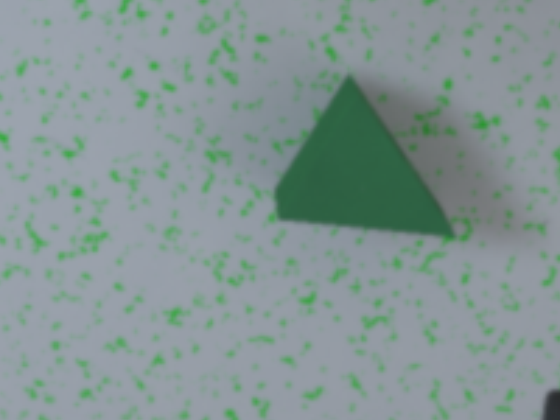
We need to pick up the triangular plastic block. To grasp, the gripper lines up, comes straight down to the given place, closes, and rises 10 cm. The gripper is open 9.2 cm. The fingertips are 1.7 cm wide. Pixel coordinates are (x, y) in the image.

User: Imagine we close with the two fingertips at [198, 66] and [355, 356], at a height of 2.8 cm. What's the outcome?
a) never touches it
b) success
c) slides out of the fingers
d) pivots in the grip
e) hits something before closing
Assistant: a
